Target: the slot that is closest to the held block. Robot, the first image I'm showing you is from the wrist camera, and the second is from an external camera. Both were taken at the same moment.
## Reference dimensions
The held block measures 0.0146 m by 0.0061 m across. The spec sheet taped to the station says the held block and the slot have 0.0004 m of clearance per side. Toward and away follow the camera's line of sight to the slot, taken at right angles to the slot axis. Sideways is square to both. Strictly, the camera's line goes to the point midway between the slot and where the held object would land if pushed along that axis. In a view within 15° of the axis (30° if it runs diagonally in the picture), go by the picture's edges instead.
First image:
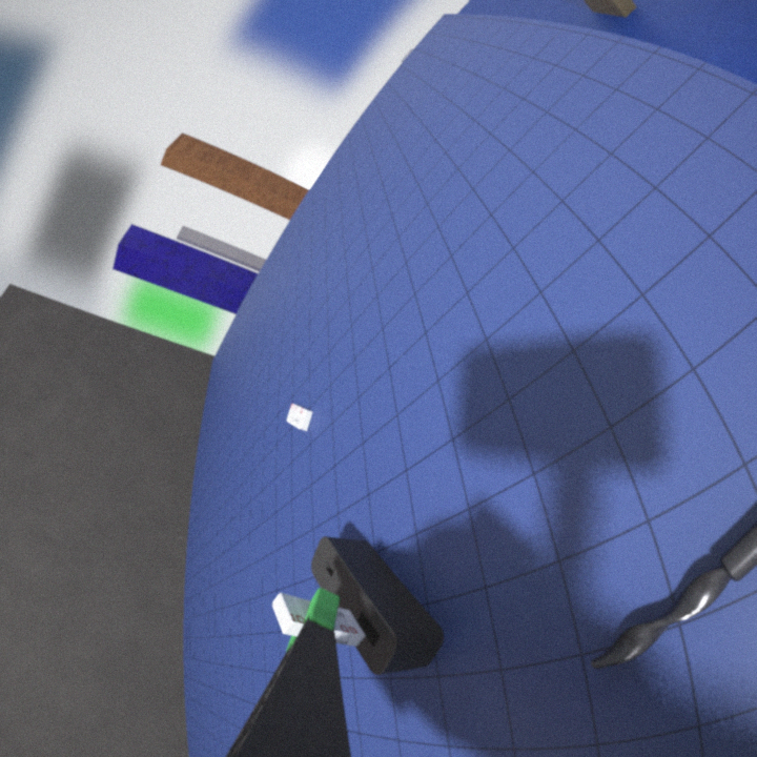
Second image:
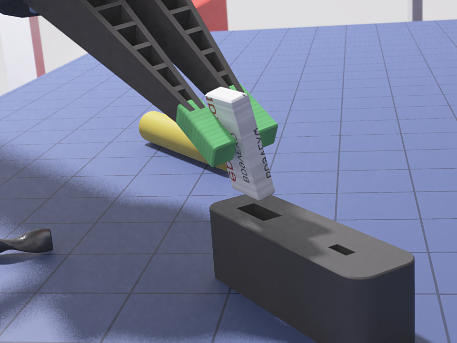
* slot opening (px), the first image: (367, 629)
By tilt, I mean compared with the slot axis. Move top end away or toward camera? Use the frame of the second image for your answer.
away
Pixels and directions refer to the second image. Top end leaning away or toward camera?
toward
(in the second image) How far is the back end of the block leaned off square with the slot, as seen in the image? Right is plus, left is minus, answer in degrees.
-11°
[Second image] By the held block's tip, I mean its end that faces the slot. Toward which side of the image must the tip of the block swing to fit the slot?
Left
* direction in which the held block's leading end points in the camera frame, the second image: [0.26, 0.87, 0.41]
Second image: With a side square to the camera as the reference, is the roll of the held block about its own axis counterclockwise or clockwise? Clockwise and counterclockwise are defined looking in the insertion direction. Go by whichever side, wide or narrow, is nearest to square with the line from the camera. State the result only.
counterclockwise
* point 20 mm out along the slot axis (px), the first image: (322, 630)
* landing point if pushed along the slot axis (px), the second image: (255, 212)
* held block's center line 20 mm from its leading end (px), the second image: (237, 133)
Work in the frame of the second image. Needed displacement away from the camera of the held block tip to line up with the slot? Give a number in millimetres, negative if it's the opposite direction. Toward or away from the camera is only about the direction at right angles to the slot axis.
0.4
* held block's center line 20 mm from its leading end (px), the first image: (311, 619)
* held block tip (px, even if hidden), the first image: (354, 628)
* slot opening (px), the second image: (258, 211)
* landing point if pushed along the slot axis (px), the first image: (368, 627)
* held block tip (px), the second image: (254, 191)
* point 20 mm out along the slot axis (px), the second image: (254, 149)
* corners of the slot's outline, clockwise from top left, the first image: (362, 610), (380, 636), (373, 648), (356, 622)
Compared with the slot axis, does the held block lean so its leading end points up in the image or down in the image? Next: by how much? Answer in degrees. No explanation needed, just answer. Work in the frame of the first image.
10 degrees down
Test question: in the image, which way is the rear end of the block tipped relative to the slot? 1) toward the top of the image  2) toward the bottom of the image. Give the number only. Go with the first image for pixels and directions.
1
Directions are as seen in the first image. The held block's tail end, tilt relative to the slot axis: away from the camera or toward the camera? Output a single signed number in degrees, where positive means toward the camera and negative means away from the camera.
10
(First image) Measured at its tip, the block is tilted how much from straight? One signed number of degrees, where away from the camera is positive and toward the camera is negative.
+10°
